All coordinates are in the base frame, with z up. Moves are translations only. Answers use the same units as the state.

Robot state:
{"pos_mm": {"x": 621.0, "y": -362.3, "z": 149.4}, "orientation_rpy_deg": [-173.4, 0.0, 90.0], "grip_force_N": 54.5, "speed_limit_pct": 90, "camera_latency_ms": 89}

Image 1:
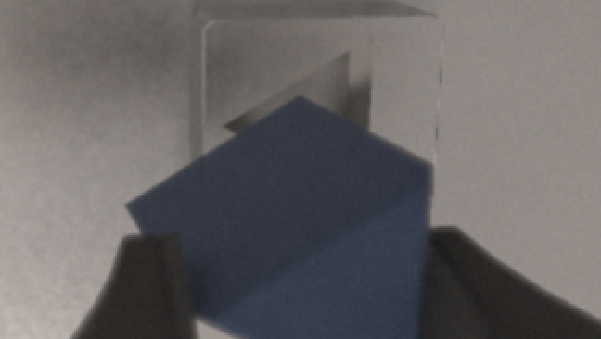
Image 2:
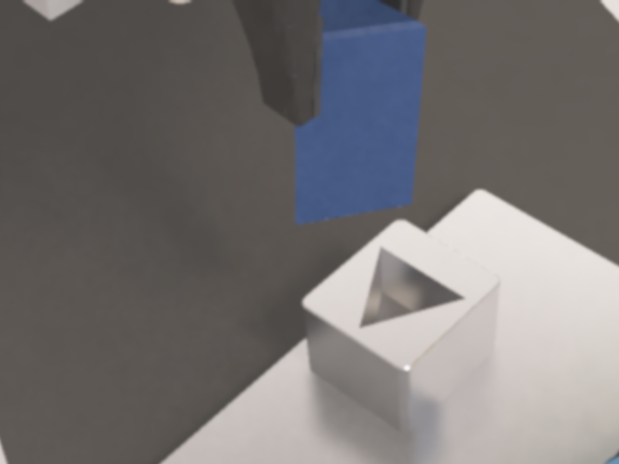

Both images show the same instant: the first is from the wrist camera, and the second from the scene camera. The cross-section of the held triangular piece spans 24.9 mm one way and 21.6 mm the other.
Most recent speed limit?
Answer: 90%
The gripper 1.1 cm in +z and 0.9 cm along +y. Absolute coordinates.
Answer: {"x": 621.0, "y": -353.3, "z": 160.4}
